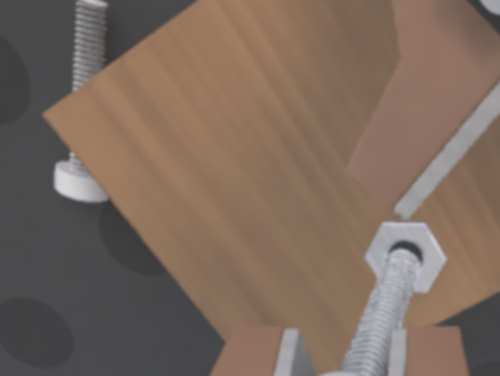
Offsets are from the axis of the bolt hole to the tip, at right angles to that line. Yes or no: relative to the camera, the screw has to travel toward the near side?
No
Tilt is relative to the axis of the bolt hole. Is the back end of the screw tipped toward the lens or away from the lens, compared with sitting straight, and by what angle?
Away from the lens, 11°
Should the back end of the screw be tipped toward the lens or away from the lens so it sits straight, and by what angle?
Toward the lens, 11°
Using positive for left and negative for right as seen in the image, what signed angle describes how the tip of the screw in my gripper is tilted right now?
-2°
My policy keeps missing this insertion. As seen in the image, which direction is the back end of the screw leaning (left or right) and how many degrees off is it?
Left, 2 degrees
